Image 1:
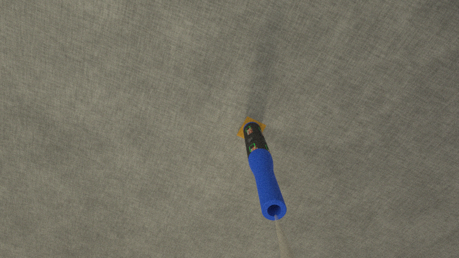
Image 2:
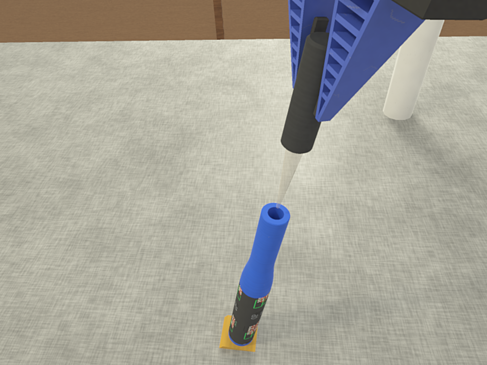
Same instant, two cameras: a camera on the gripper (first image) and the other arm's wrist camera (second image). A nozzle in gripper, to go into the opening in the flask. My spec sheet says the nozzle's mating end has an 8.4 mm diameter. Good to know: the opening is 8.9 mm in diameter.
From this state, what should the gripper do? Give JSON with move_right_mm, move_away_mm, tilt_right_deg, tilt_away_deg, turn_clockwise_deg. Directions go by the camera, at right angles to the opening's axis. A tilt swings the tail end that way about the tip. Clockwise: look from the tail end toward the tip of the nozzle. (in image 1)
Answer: {"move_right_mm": 0.0, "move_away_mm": 0.0, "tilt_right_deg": 0, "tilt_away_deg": 0, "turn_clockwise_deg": 0}
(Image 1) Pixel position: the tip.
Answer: x=275, y=215
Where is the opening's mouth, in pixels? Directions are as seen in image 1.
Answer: x=274, y=210
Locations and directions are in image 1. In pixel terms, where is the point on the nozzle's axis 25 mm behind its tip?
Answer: x=285, y=248
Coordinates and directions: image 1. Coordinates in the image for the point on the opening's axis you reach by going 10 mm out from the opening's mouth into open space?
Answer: x=277, y=221
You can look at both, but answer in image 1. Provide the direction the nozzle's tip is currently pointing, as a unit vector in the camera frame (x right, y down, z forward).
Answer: [0.00, -0.32, 0.95]
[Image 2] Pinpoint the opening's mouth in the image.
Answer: x=275, y=213
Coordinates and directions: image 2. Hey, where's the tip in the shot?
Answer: x=277, y=207
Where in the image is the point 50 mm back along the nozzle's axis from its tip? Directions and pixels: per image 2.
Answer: x=300, y=129
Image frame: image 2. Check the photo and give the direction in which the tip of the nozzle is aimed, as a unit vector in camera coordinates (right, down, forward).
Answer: [-0.13, 0.69, 0.71]
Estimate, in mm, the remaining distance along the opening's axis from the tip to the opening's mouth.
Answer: 5.0 mm
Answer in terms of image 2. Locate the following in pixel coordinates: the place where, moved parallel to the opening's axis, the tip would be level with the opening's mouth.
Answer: x=275, y=213
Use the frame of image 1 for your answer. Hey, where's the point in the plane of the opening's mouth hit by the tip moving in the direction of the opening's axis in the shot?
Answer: x=274, y=210
